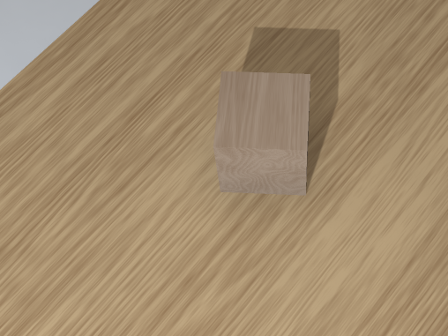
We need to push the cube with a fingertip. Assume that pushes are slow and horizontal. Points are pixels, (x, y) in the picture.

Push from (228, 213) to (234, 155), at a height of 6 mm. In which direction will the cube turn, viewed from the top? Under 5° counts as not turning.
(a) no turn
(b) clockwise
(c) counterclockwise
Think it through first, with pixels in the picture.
In the picture, it goes mostly up.
The center of mass is at (264, 134). Projected to the push's height, it's at (265, 152).
The push's line passes left of the center of mass.
Pushing up, left of the center of mass, turns it clockwise.
Answer: b
